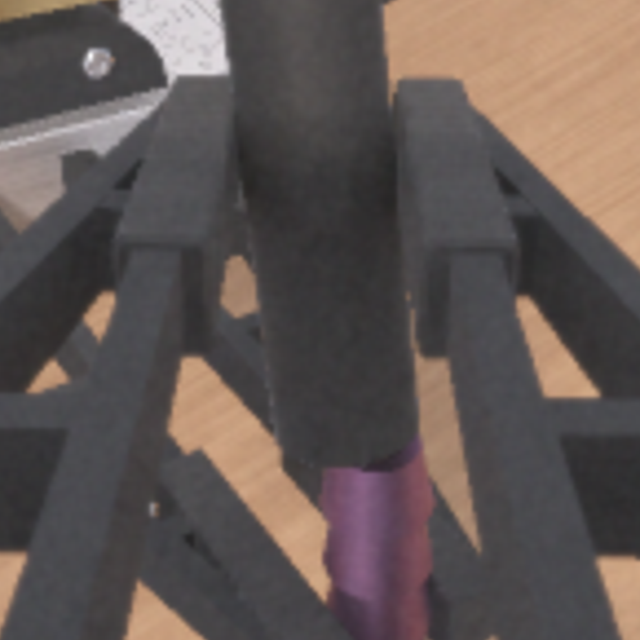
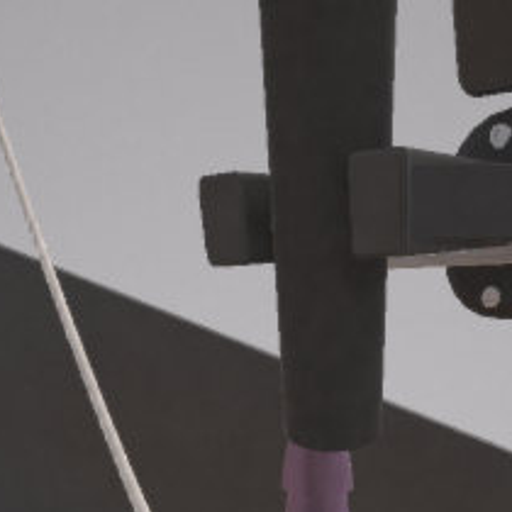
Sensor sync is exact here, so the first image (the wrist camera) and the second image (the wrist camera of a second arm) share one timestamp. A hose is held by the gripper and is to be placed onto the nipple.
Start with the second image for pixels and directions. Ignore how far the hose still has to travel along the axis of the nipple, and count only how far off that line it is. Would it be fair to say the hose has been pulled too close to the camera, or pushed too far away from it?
pulled

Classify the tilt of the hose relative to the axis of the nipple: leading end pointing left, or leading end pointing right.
right

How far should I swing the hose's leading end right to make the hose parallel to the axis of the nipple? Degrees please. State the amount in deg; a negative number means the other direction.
-2

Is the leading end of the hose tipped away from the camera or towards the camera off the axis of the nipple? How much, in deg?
away, 11°

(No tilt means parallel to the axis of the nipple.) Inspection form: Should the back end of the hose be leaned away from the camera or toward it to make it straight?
The back end should be leaned 11° away from the camera.
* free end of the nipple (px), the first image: [376, 441]
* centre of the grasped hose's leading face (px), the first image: [347, 429]
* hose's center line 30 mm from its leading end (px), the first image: [313, 116]
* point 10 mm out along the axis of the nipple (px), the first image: [375, 352]
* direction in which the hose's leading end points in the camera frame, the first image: [0.10, 0.96, 0.26]
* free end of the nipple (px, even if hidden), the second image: [317, 438]
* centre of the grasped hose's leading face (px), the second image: [332, 432]
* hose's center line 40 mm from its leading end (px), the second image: [328, 65]
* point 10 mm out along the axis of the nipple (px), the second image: [318, 365]
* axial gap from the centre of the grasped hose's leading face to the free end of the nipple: 1.3 mm
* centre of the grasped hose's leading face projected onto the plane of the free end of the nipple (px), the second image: [332, 441]
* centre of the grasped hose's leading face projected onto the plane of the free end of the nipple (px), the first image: [347, 441]

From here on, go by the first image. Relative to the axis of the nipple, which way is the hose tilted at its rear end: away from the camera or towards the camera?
away

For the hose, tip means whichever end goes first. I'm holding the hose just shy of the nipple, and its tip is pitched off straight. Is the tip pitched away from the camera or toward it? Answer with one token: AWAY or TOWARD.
TOWARD
